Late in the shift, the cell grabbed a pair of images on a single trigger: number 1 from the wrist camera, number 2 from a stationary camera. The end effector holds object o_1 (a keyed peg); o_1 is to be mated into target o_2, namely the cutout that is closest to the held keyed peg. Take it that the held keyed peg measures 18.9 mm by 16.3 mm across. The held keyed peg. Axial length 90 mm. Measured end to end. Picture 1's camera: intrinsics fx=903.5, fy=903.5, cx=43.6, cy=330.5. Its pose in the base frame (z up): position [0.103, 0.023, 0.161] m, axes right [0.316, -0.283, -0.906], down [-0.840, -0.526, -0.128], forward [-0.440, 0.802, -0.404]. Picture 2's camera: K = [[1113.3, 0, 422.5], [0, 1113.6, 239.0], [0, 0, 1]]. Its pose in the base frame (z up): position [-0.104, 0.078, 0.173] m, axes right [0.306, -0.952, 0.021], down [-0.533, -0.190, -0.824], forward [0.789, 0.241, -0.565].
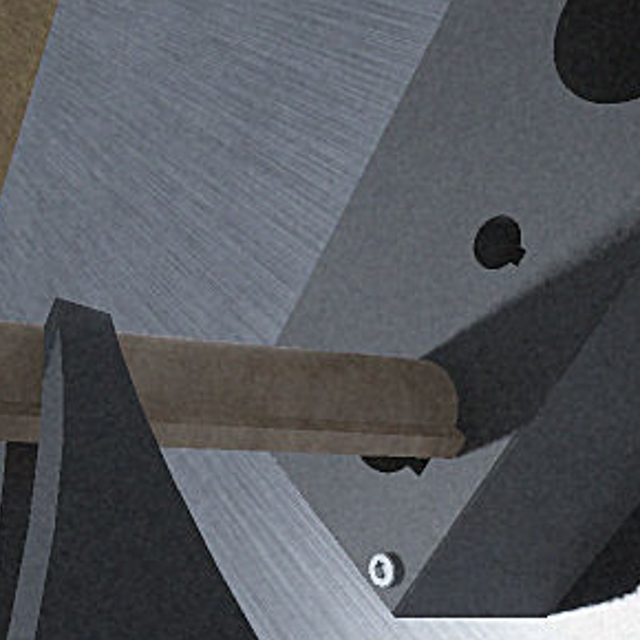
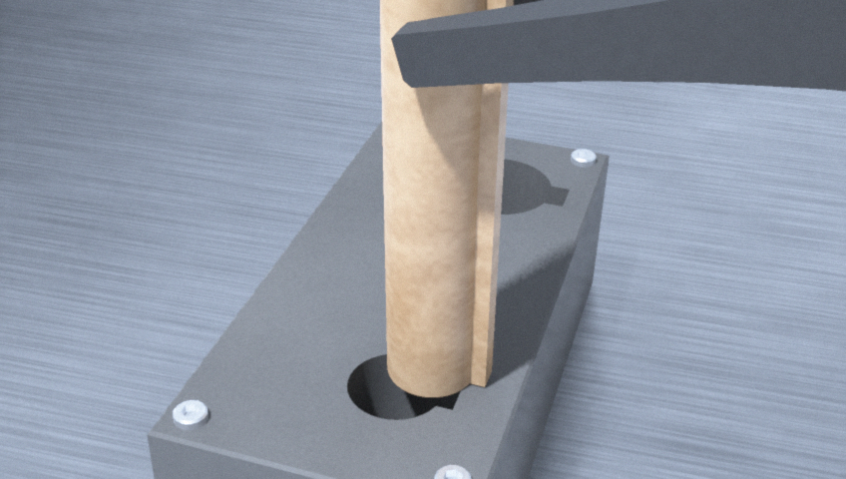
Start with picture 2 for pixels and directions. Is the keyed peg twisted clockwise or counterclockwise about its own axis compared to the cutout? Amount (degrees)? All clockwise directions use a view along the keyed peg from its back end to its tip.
1° clockwise

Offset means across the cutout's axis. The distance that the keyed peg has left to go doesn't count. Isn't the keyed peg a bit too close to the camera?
No

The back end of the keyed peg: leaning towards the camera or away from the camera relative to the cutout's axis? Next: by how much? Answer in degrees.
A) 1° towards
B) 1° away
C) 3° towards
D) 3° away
C

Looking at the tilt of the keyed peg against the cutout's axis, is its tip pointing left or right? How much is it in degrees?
1° right

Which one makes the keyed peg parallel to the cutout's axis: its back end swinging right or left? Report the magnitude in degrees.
1° right

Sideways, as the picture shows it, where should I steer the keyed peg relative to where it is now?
Further left

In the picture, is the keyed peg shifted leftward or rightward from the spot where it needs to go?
It's shifted rightward.
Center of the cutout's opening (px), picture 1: (387, 423)
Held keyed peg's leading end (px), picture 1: (419, 407)
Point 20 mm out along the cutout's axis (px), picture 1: (297, 412)
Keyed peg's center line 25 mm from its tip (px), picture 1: (299, 399)
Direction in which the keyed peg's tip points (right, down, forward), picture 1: [0.92, 0.08, 0.38]
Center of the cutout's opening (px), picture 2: (396, 385)
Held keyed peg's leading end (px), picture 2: (431, 365)
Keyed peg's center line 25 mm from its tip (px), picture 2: (433, 257)
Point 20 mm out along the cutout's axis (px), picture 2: (397, 296)
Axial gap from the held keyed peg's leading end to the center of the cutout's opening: 1 mm
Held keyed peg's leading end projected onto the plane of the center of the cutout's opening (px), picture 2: (431, 367)
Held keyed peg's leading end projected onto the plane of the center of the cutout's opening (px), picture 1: (422, 407)

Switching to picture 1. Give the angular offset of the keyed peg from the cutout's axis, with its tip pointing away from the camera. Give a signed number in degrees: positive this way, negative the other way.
-2

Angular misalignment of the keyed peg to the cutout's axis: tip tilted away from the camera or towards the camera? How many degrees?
2° towards

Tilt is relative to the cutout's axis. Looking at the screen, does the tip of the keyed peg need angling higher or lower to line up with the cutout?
Lower

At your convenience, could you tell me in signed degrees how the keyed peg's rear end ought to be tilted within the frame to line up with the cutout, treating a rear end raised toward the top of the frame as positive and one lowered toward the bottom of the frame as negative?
+3°
